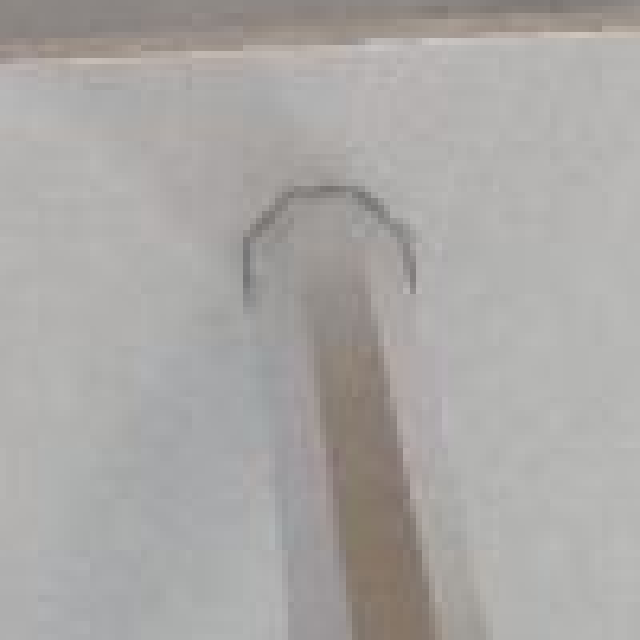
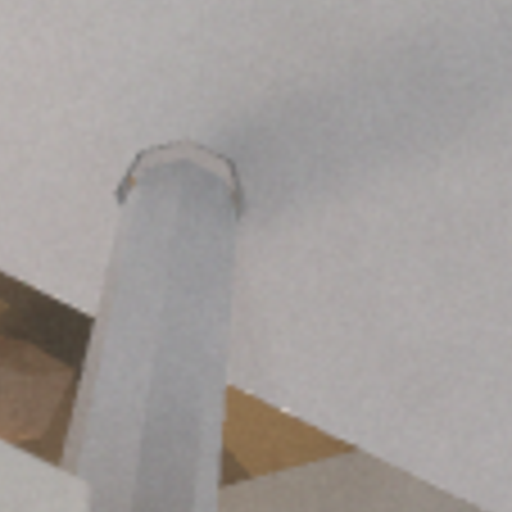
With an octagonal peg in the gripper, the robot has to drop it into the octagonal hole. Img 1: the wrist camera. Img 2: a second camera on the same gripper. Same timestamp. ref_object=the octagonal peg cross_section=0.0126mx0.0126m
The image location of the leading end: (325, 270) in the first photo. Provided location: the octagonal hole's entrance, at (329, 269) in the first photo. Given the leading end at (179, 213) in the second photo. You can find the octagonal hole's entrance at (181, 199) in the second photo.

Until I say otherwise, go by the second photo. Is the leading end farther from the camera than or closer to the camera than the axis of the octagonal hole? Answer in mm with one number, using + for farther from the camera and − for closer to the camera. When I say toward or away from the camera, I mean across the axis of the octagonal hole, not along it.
0.7
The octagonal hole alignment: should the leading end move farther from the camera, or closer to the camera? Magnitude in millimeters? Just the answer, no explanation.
0.7 mm closer
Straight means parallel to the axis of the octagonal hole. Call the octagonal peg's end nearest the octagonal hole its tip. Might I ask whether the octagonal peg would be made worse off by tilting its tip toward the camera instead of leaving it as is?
No
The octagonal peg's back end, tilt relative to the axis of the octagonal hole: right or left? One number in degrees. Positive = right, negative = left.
-2.0
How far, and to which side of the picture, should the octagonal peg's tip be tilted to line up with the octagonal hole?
2.0° to the left
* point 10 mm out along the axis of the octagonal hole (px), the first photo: (327, 310)
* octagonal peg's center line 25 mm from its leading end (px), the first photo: (347, 399)
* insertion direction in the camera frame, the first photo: [-0.03, -0.45, 0.89]
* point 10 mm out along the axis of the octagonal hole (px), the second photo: (179, 237)
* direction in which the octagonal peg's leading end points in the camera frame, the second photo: [0.10, -0.24, 0.96]
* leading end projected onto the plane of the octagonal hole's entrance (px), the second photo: (180, 204)
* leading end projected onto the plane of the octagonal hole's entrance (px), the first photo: (326, 261)
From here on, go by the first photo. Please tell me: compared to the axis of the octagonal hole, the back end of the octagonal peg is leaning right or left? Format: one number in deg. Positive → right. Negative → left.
4.6
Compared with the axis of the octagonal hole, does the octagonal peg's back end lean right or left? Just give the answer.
right
